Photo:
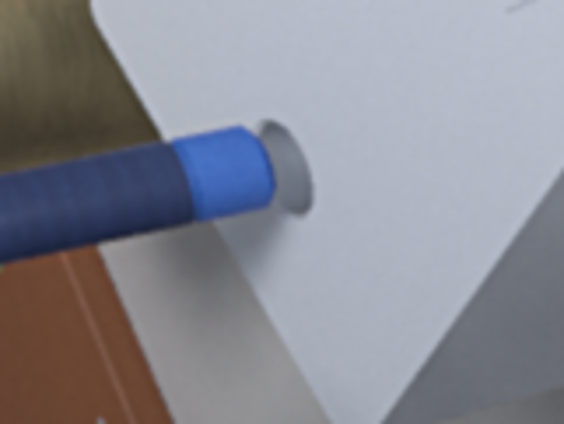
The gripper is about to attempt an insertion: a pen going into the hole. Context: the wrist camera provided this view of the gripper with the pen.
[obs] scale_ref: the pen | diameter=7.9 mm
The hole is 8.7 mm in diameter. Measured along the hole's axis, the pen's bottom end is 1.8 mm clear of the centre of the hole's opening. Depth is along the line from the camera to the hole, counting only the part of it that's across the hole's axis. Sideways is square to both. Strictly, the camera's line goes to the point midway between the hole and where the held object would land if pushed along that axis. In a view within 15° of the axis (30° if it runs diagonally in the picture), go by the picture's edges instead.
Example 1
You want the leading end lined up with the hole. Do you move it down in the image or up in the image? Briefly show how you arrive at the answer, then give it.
Leading end at [261, 164], hole at [281, 169]
Gap along the axis ≈ 1.8 mm
Pushed straight in, it lands at [276, 161]
Its miss has a component of 9.3 px up in the image
Scale that way ≈ 11.23 px/mm
Offset = 9.3 / 11.23 = 0.8 mm
Final answer: Down

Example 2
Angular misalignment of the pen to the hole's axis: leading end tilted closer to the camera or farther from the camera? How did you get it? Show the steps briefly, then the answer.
Leading end at [261, 164]
20 mm back along its center line: [66, 205]
If it were straight, that would be at [80, 205]
The difference has a component of 16.5 px farther from the camera
At about 4.31 px/mm, that's 16.5 / 4.31 = 3.8 mm
Its back end leans asin(3.8 / 20) = 11° that way, so its leading end points closer to the camera
Final answer: Closer

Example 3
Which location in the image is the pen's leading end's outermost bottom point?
[271, 196]

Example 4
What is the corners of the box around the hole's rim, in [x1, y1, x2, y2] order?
[253, 123, 310, 216]

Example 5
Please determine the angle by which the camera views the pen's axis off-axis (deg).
70°

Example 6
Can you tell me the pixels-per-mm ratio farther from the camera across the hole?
5.5

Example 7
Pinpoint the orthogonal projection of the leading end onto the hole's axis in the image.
[265, 173]
